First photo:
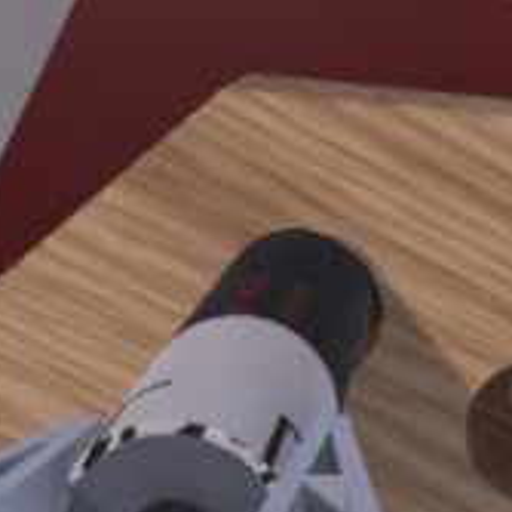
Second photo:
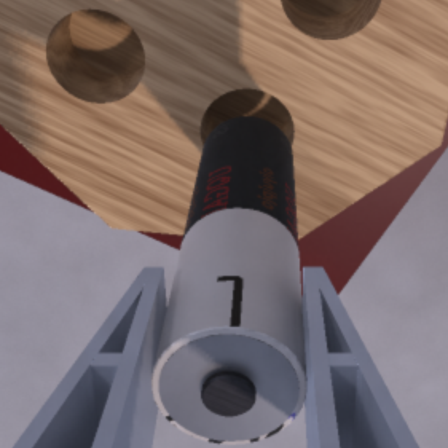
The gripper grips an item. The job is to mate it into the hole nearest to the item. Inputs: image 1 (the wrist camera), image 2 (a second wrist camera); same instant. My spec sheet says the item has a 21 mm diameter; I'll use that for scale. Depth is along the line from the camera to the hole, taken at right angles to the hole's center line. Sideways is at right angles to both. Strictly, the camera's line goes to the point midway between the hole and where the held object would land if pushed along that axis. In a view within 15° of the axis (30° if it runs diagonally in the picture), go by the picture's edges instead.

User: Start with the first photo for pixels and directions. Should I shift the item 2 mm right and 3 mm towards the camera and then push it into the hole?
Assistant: No. That move goes the wrong way. Shift the item 2 mm right and 3 mm away from the camera. Then slide it straight in.
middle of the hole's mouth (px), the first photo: [306, 311]
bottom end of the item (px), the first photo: [297, 301]
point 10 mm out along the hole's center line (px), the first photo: [295, 332]
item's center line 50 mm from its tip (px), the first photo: [221, 444]
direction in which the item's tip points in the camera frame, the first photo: [-0.01, -0.18, 0.98]
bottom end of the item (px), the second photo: [247, 157]
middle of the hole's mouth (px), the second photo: [247, 132]
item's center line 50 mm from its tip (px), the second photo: [236, 295]
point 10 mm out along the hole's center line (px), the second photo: [245, 151]
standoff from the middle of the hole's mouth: 6 mm
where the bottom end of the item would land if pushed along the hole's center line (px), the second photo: [248, 145]
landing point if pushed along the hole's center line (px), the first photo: [303, 289]
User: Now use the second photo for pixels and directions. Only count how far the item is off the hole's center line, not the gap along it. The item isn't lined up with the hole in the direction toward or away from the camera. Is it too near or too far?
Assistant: Too far
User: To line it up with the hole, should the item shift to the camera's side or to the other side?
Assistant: the camera's side
